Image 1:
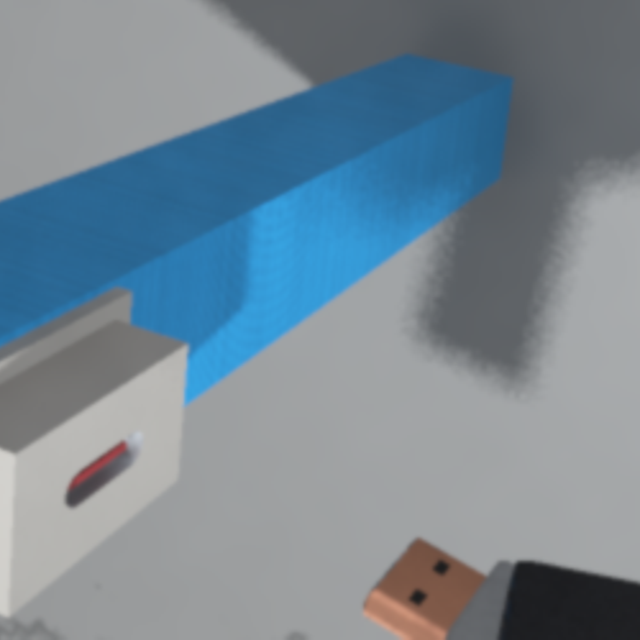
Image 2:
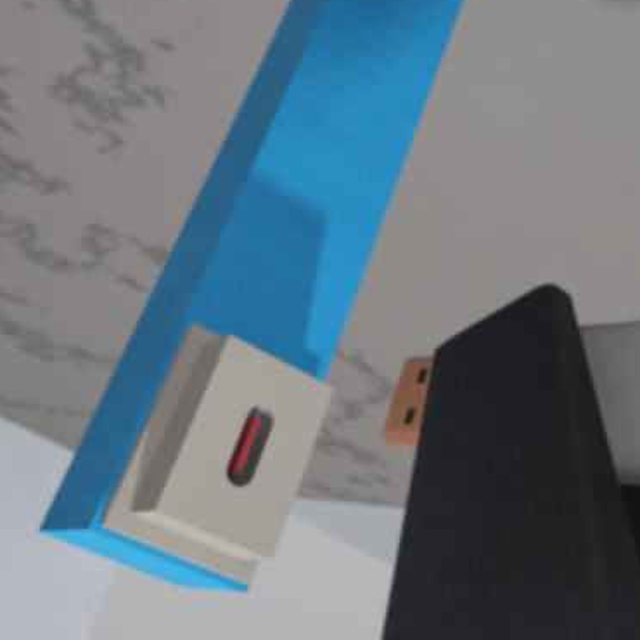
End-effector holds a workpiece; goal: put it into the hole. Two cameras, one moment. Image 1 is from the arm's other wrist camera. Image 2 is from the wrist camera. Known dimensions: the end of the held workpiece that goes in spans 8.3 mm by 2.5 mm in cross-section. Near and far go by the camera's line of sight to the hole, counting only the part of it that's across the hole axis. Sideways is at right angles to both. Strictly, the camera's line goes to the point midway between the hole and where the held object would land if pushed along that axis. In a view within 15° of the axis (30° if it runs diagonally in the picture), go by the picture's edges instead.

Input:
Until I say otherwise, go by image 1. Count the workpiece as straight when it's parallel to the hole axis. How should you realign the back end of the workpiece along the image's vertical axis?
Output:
Tilt it up
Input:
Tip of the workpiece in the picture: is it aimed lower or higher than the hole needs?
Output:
higher
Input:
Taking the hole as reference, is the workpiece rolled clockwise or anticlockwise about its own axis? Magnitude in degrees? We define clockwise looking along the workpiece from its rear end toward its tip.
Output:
3 deg anticlockwise
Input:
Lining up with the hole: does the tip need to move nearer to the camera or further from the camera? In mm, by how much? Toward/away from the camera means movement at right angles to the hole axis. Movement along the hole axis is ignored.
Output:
3.7 mm nearer
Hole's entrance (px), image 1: [106, 468]
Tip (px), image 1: [390, 573]
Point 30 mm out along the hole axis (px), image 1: [432, 593]
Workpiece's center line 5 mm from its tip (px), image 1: [444, 605]
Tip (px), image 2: [402, 401]
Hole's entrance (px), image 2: [250, 445]
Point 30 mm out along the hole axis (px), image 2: [400, 416]
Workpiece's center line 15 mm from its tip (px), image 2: [523, 401]
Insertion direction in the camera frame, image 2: [-0.55, 0.25, 0.79]
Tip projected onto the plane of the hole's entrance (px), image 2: [278, 427]
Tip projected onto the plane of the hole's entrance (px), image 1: [129, 474]
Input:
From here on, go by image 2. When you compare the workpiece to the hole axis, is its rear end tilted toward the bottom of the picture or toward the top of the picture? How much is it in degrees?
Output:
7 deg down
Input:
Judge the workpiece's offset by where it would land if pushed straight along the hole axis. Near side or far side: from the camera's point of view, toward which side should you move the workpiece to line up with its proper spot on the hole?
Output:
Near side
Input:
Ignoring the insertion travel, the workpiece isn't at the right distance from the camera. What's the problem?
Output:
It's too far from the camera.
